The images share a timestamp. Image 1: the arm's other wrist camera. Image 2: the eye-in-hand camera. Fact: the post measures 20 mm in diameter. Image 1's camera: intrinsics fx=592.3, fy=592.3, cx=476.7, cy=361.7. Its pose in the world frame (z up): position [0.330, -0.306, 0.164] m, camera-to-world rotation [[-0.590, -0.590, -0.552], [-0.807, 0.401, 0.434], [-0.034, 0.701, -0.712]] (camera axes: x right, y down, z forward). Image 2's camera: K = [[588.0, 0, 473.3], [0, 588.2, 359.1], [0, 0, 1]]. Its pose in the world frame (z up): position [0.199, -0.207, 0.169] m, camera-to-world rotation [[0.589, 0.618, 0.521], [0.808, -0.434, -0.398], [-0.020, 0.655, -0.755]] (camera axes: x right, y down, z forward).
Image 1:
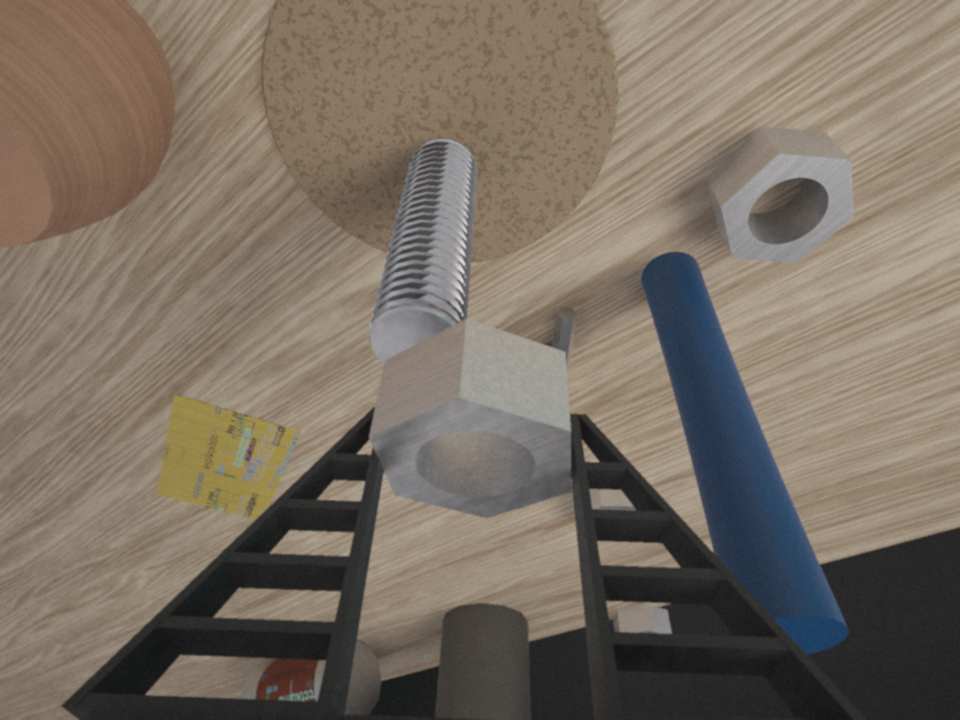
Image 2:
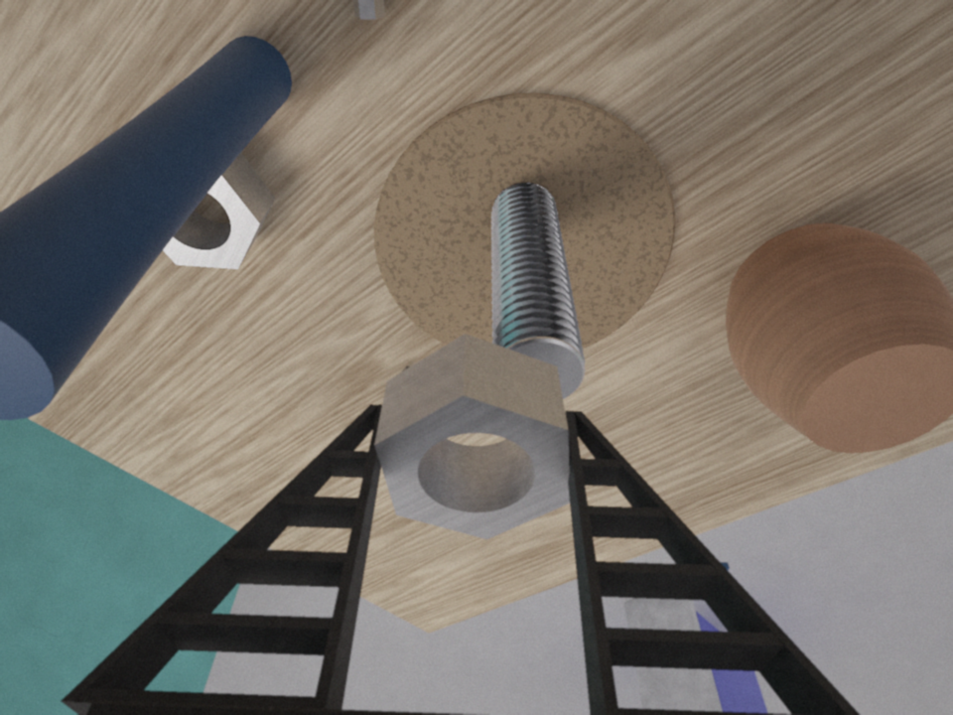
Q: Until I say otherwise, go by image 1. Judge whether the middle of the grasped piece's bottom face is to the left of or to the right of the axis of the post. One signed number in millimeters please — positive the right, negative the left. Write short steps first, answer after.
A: Leading end at (479, 388), post at (416, 344)
Gap along the axis ≈ 10.9 mm
Pushed straight on, it lands at (481, 348)
Its miss has a component of 65.2 px to the right
Scale that way ≈ 4.98 px/mm
Offset = 65.2 / 4.98 = 13.1 mm
Answer: 13.1
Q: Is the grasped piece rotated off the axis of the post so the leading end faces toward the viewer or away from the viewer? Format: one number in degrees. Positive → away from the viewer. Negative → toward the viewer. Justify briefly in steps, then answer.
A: If it were straight, the grasped piece would be seen about 47° from end-on
It's seen about 51° from end-on
Its rear end leans 51 - 47 = 4° away from the viewer, so its leading end points toward the viewer
Answer: -4
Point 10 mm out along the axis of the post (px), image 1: (410, 380)
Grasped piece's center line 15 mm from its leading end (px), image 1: (475, 456)
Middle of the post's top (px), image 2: (539, 375)
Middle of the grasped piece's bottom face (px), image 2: (476, 409)
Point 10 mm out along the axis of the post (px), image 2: (542, 409)
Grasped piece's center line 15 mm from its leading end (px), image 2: (476, 466)
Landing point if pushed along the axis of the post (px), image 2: (477, 372)
